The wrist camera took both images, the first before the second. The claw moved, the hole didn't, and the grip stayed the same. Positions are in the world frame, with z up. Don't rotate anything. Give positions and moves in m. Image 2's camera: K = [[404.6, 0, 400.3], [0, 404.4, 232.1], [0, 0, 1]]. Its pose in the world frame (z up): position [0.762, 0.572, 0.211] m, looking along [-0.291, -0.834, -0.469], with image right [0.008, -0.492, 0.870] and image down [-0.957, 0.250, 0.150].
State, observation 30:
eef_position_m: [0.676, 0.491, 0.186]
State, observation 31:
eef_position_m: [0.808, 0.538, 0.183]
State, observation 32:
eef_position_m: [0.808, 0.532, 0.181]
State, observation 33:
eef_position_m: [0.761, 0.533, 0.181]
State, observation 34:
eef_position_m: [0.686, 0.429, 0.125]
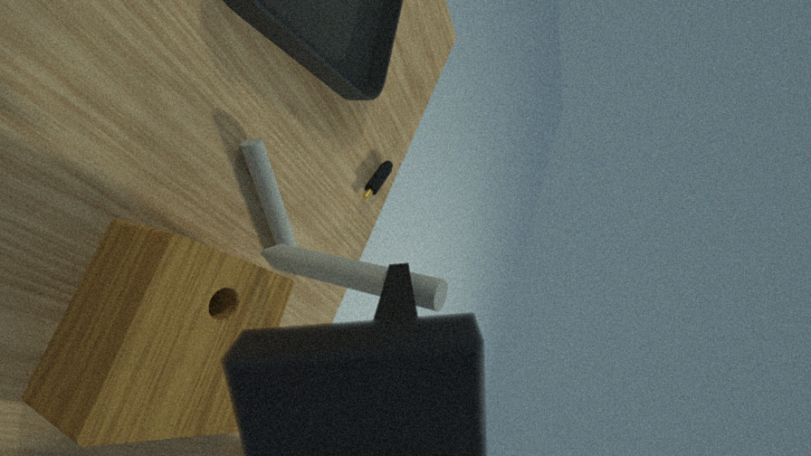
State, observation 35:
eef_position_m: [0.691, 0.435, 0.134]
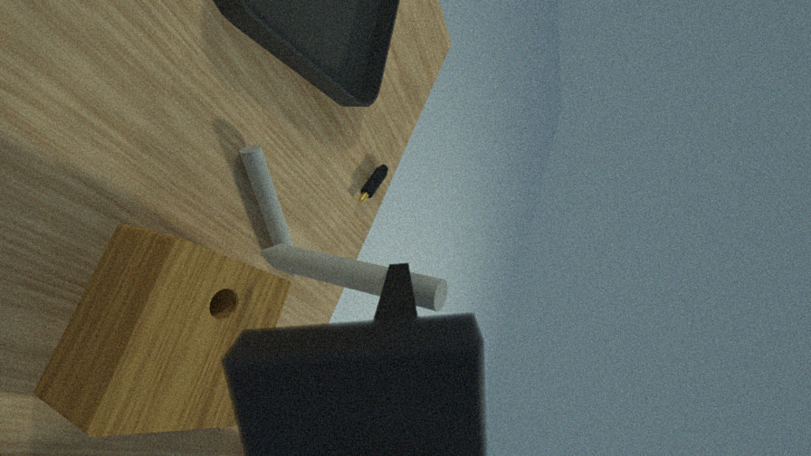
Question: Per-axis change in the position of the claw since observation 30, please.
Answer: [0.015, -0.056, -0.052]
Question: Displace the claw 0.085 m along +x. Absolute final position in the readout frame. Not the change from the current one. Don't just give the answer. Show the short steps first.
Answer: Now at [0.691, 0.435, 0.134]
Move by [0.085, 0.000, 0.000]
x: 0.691 + 0.085 = 0.776
y: 0.435 + 0.000 = 0.435
z: 0.134 + 0.000 = 0.134
Answer: [0.776, 0.435, 0.134]
